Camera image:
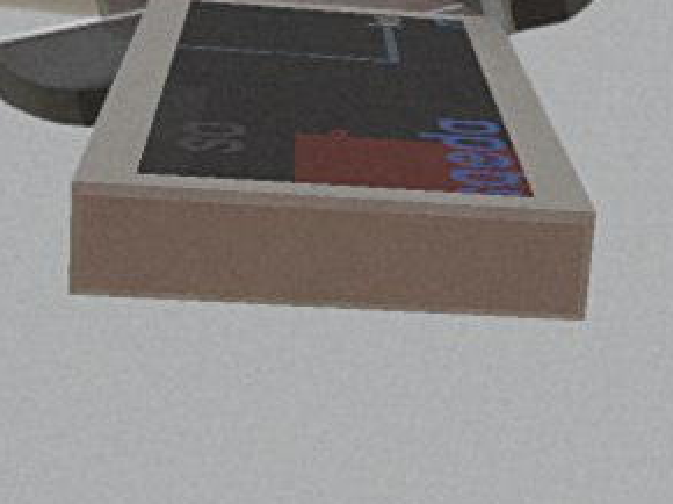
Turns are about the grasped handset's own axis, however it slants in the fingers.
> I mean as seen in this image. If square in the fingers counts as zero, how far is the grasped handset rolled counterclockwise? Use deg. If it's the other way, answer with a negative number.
-16
